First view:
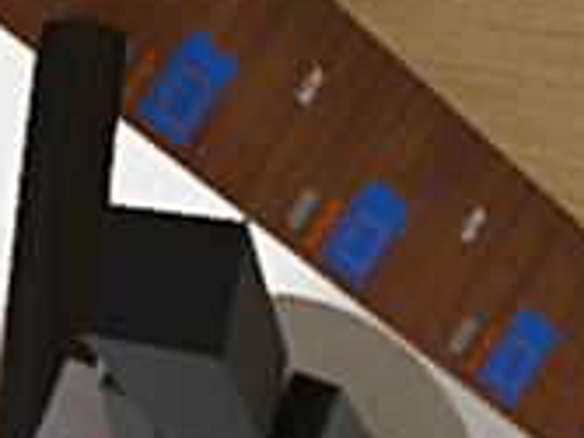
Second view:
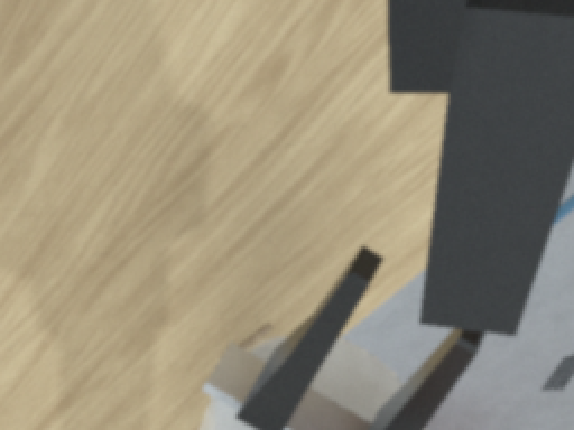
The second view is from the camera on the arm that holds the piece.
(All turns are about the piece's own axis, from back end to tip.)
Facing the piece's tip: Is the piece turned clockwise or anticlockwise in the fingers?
anticlockwise
